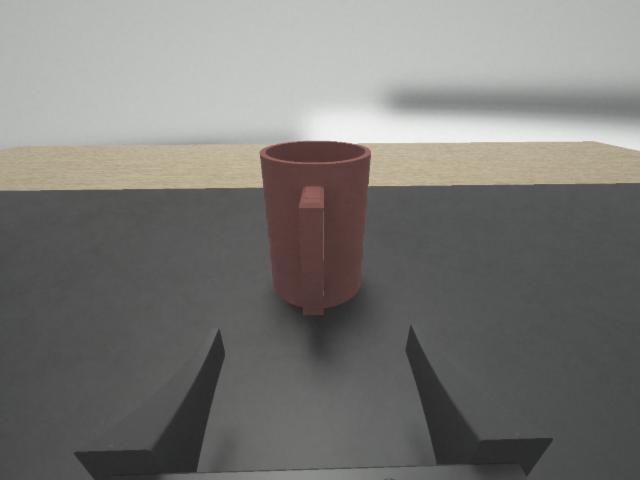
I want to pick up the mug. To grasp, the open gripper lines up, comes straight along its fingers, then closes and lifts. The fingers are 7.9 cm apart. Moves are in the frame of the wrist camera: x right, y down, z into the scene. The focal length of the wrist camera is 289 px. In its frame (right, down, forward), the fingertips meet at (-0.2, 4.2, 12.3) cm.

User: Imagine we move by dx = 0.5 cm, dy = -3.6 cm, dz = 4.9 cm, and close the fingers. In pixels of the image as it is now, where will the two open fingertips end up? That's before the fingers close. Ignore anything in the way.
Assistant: (259, 250) and (391, 248)

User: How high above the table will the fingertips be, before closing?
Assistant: 5.3 cm

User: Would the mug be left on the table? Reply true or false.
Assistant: false

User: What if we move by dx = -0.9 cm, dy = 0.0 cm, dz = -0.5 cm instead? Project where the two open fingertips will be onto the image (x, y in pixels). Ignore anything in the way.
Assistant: (195, 345) and (388, 341)

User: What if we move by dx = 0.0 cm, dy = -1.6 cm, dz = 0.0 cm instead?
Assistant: (222, 304) and (407, 300)

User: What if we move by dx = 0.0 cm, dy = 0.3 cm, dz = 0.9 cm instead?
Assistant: (229, 340) and (401, 337)
